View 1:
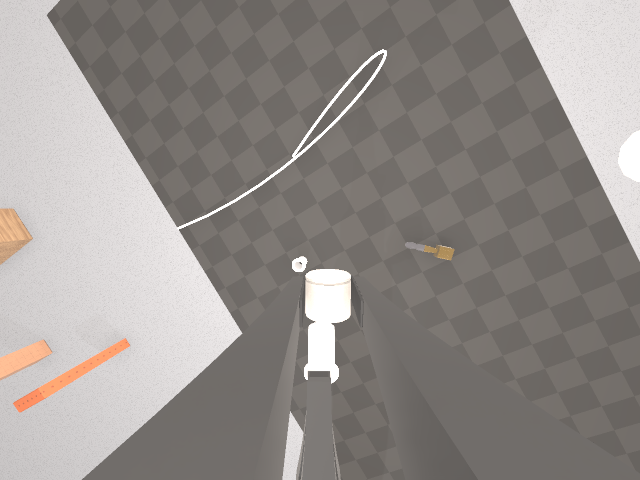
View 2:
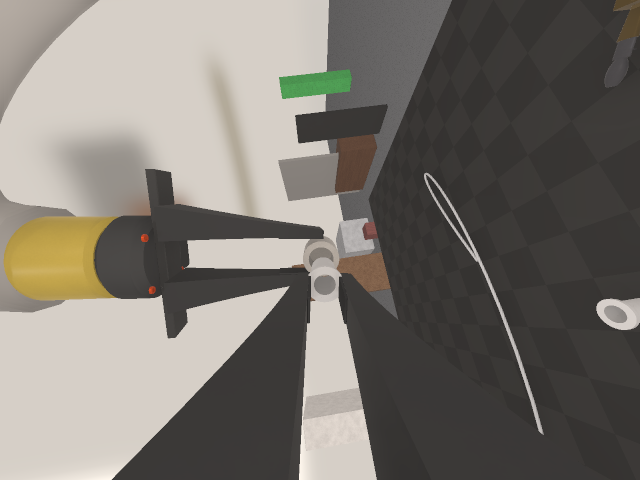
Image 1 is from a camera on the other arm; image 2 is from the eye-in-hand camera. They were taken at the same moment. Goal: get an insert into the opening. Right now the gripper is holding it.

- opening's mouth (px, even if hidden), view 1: (328, 313)
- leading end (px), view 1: (321, 327)
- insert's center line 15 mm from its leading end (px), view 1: (321, 351)
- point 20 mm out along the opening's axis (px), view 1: (327, 346)
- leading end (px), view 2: (323, 268)
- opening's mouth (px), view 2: (321, 259)
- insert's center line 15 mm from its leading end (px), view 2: (323, 276)
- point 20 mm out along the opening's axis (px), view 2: (322, 268)
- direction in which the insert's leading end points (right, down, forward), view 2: [-0.01, -0.21, 0.98]
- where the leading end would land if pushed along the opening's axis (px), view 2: (322, 264)
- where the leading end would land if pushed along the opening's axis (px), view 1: (321, 313)
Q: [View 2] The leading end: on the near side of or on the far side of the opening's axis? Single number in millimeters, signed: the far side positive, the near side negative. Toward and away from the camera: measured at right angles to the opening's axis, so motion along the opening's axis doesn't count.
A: 4
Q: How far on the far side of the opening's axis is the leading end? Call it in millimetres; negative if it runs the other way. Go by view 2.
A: 4
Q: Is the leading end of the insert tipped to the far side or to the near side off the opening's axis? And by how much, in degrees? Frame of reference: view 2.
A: 0°
